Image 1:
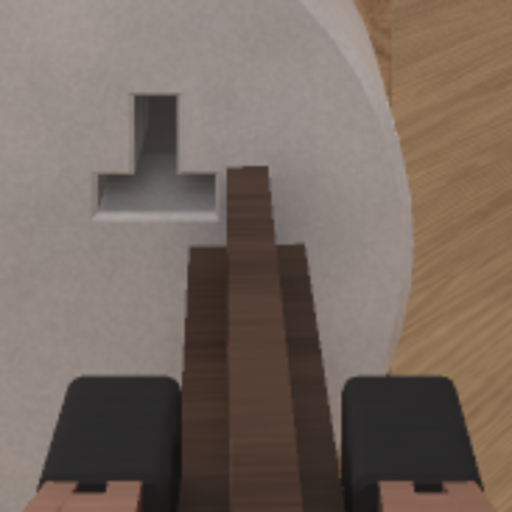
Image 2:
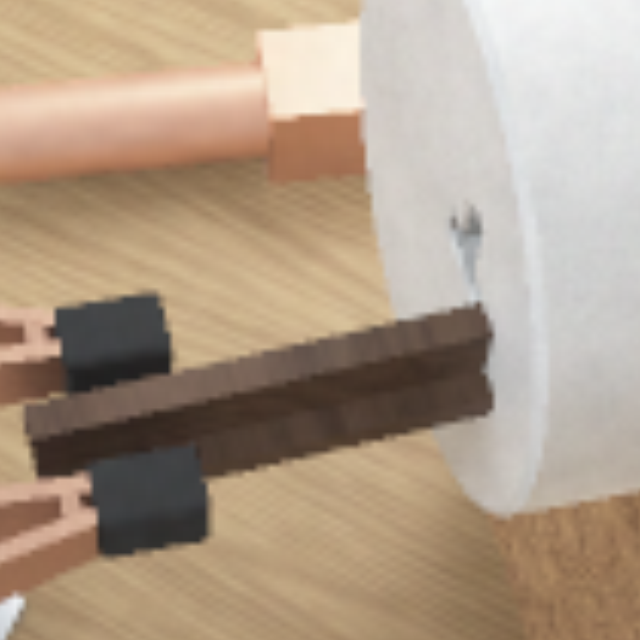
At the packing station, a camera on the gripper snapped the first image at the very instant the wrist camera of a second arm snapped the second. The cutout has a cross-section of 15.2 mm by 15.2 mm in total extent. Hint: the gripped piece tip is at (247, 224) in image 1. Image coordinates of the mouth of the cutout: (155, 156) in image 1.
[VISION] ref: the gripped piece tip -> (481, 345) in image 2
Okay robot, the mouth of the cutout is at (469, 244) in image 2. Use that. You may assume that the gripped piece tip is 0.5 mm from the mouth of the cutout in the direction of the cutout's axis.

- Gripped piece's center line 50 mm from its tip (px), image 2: (140, 423)
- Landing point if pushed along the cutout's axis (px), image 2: (484, 344)

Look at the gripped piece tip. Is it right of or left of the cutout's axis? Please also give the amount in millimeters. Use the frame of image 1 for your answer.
Right, 13 mm
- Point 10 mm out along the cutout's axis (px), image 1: (147, 189)
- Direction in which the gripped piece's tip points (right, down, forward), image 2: [0.97, -0.23, 0.12]
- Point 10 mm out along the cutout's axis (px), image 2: (400, 257)
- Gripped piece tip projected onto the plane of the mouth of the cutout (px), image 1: (247, 222)

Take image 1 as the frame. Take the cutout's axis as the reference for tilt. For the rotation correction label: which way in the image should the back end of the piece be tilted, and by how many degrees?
Left, 2°

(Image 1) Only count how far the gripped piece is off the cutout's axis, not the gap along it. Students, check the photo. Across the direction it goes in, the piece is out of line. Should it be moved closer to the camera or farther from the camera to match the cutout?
Closer

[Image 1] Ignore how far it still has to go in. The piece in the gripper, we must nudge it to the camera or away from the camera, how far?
To the camera, 7 mm.
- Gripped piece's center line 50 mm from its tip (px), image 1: (260, 484)

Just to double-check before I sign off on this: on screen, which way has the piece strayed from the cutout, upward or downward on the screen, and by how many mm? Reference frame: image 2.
Downward, 14 mm
